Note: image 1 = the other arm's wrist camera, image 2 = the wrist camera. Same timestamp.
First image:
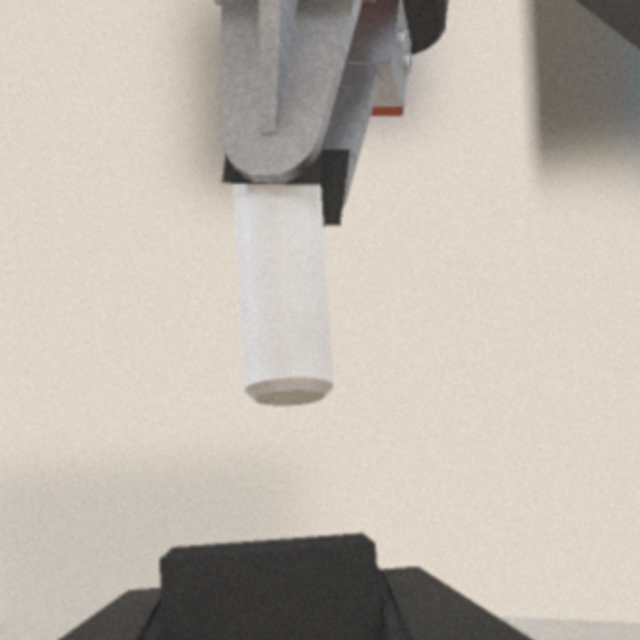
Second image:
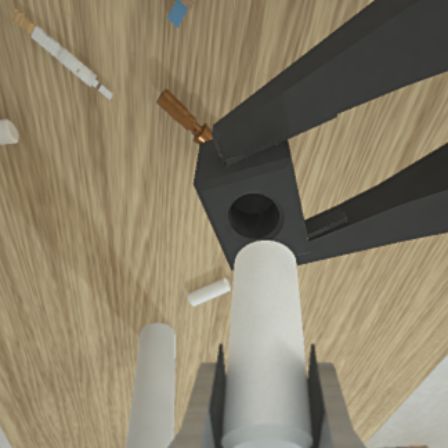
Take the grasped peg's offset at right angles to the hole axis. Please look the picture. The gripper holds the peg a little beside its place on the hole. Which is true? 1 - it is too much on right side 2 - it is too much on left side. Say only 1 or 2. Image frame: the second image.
1

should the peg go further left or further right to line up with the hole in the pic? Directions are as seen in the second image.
further left

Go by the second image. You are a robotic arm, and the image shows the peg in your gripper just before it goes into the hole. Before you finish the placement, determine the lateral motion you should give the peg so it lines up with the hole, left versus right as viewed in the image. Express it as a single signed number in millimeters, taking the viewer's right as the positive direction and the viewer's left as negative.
-3.0 mm

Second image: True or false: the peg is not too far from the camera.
True

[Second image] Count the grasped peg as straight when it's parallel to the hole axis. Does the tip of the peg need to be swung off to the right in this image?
No.

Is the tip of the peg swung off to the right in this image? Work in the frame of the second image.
Yes.

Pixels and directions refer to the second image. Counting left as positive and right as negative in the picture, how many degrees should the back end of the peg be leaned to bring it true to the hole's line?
-2°
